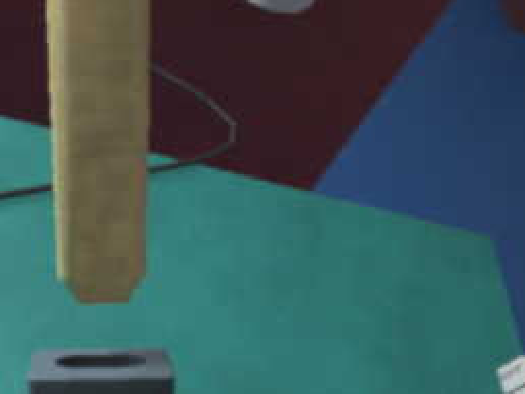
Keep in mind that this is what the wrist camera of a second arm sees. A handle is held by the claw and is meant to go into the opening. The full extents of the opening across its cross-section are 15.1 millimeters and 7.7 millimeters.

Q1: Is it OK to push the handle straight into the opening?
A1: Yes. It's lined up and straight, so guide it straight in.
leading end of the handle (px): (102, 301)
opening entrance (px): (100, 361)
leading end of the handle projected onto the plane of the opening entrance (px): (103, 361)
